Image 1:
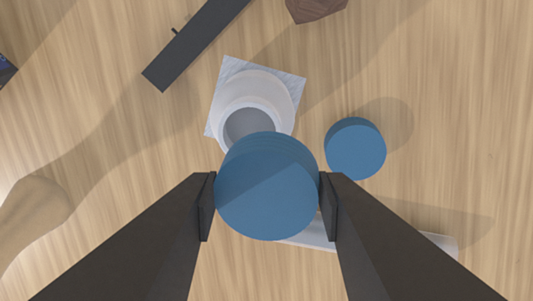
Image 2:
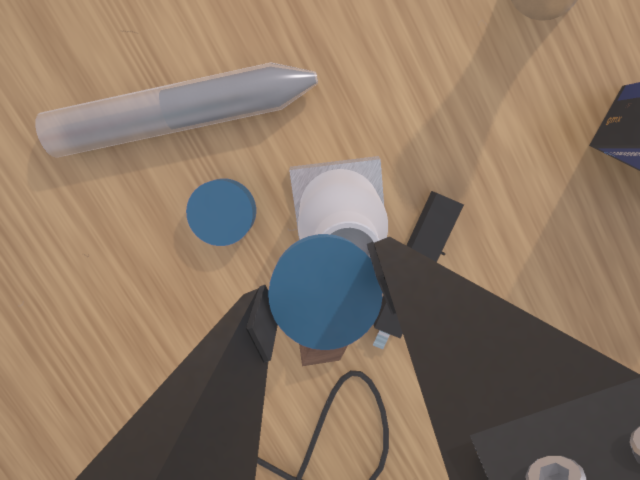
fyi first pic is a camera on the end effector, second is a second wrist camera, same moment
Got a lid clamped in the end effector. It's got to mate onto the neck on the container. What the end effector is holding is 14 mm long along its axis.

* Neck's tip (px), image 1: (249, 133)
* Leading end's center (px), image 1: (270, 174)
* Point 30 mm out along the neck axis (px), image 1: (245, 153)
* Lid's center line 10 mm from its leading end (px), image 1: (266, 191)
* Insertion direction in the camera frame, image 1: [0.00, -0.25, 0.97]
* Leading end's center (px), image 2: (323, 285)
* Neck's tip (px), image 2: (348, 254)
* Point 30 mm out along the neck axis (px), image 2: (354, 288)
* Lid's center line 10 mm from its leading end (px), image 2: (325, 291)
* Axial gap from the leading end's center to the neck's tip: 33 mm
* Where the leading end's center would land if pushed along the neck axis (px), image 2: (321, 247)
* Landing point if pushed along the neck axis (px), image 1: (269, 149)
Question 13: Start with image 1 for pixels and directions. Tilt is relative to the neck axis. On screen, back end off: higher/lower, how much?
Lower, 13°
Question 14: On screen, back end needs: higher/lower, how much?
Higher, 13°
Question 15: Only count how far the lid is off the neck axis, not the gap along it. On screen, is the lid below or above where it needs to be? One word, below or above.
below
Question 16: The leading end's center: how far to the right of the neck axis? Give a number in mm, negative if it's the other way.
8
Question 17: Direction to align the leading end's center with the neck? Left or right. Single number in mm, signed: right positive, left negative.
-8
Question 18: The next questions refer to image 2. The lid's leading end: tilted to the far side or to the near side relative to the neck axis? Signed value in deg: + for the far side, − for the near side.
14
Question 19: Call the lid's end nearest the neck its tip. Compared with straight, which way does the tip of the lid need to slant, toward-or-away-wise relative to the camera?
Toward the camera
